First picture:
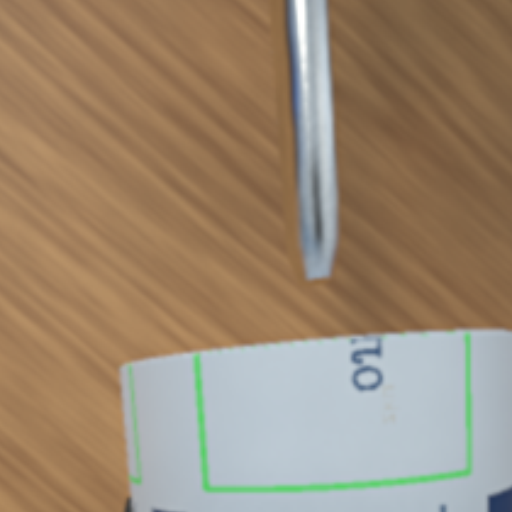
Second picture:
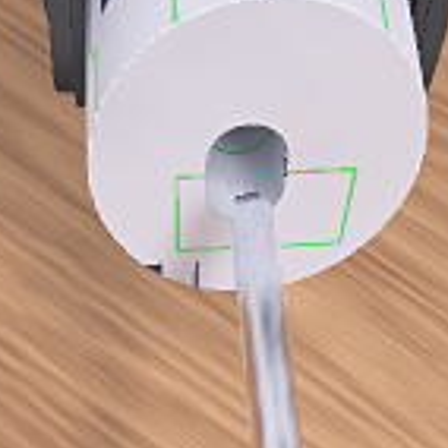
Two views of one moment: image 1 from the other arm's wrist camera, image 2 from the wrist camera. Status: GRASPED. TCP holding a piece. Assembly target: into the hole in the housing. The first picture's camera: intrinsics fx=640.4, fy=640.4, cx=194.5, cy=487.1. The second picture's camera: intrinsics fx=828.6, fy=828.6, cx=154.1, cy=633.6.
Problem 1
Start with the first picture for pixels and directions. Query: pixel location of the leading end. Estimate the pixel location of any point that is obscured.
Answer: (315, 281)
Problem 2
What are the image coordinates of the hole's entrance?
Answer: (315, 353)
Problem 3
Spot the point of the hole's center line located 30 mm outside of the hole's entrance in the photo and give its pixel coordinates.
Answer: (304, 111)
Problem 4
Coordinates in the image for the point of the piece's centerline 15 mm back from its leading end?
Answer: (307, 157)
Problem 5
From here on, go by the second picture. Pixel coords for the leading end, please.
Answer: (250, 210)
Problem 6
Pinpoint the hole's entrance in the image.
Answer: (245, 174)
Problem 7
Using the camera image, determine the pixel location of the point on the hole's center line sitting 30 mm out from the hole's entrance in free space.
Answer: (259, 341)
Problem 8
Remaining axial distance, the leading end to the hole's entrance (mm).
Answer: 8.9 mm
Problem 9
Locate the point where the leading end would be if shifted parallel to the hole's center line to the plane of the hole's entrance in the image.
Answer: (247, 163)
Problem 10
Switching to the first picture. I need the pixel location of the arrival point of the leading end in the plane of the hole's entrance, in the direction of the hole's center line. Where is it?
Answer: (318, 352)
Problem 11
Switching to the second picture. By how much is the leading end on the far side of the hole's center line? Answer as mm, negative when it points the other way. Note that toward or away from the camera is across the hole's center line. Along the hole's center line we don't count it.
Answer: -2.0
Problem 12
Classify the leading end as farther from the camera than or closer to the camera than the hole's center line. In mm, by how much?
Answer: 2.0 mm closer
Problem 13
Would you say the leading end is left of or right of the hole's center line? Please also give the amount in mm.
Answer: 0.3 mm right
